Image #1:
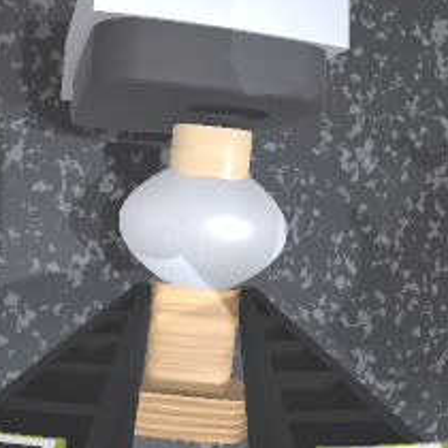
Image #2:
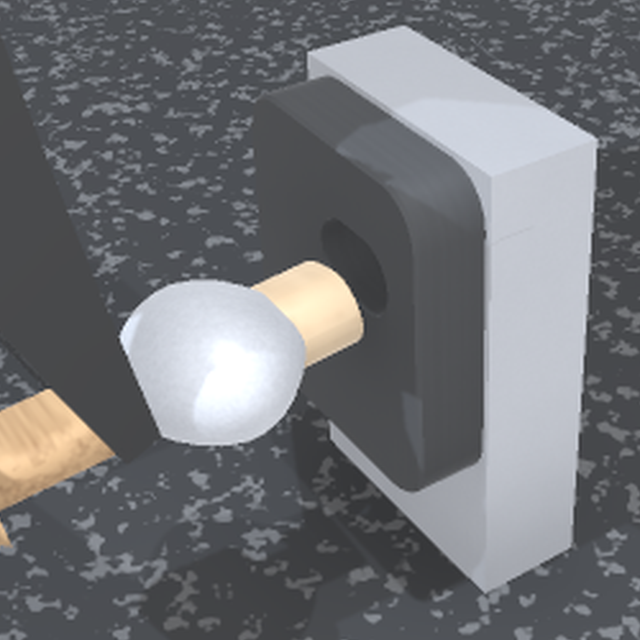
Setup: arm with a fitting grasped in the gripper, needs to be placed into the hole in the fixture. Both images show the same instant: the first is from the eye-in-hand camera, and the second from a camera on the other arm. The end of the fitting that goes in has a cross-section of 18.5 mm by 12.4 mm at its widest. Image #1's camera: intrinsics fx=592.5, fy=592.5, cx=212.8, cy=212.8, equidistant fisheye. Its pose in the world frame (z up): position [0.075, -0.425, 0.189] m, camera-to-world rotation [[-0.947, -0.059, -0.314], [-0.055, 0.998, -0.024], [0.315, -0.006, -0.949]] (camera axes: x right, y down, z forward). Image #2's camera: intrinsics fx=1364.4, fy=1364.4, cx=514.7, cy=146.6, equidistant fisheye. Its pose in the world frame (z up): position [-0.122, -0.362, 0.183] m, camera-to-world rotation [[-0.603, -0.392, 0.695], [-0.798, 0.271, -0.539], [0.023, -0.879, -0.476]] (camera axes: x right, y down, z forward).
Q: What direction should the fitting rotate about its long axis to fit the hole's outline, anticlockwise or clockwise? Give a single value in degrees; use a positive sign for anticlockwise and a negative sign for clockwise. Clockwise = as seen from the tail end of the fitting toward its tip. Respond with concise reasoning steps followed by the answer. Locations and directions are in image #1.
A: Across its tip, its midline runs from (176, 124) to (250, 132)
Matched to the hole, that would run from (177, 123) to (248, 132)
So it's rolled about 17° anticlockwise
Final answer: -17
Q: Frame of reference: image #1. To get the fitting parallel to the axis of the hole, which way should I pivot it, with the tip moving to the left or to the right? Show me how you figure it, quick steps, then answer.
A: Tip at (213, 128)
50 mm back along its center line: (191, 336)
If it were straight, that would be at (204, 343)
The difference has a component of 13.1 px to the left
At about 4.22 px/mm, that's 13.1 / 4.22 = 3.1 mm
Its tail end leans asin(3.1 / 50) = 4° that way, so its tip points to the right
Final answer: left
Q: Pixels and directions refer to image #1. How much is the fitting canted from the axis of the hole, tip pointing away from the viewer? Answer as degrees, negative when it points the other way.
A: -6
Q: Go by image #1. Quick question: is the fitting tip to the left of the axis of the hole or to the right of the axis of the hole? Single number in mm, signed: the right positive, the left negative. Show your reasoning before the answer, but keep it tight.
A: Tip at (213, 128), hole at (228, 112)
Gap along the axis ≈ 2.8 mm
Pushed straight in, it lands at (213, 116)
Its miss has a component of 14.3 px to the left
Scale that way ≈ 4.38 px/mm
Offset = 14.3 / 4.38 = 3.3 mm
Final answer: -3.3
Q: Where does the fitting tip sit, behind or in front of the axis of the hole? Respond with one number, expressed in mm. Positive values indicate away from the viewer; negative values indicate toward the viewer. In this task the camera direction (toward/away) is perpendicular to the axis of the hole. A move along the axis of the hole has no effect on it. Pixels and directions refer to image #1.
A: 5.1
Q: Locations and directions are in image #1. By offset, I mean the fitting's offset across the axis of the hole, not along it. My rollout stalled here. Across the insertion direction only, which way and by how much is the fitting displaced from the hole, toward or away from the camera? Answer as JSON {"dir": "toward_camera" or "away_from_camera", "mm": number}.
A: {"dir": "away_from_camera", "mm": 5.1}
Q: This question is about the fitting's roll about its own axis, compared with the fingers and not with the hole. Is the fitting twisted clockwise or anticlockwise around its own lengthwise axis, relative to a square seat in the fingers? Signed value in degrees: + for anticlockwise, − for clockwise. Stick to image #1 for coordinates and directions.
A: 0
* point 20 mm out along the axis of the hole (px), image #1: (224, 201)
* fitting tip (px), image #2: (335, 299)
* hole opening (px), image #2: (353, 266)
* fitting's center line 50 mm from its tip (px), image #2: (49, 436)
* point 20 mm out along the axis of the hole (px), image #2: (240, 309)
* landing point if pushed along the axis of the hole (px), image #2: (350, 293)
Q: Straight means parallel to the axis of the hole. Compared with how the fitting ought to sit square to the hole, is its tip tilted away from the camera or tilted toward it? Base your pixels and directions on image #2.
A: Toward it
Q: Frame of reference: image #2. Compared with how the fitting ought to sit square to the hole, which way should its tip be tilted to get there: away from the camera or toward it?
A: Away from the camera
